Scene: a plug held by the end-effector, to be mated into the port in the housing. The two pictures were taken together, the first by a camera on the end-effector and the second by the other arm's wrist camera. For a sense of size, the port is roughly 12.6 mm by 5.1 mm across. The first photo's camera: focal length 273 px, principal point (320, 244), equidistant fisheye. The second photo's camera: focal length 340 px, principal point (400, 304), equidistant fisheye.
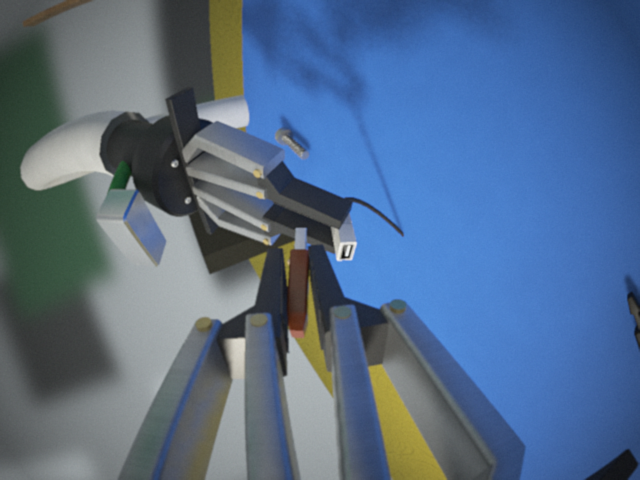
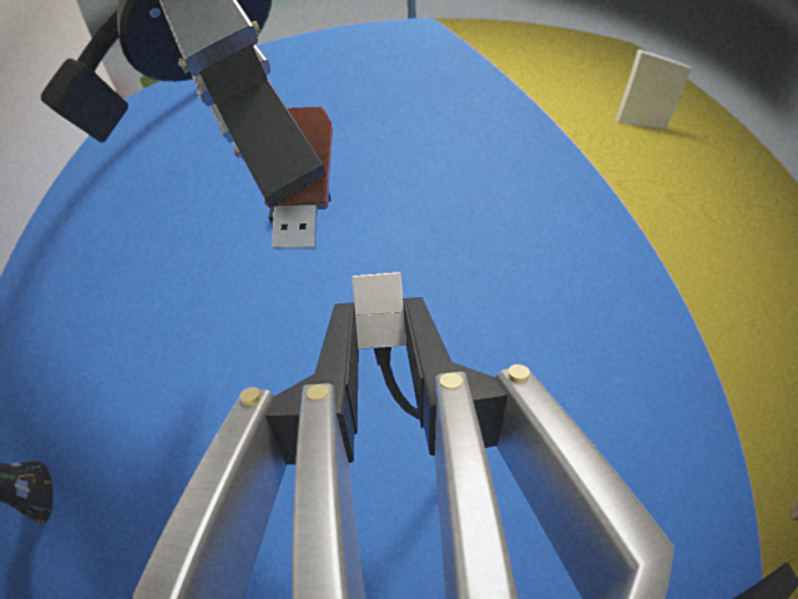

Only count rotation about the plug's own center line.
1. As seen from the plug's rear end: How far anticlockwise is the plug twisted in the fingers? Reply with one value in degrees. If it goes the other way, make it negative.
0
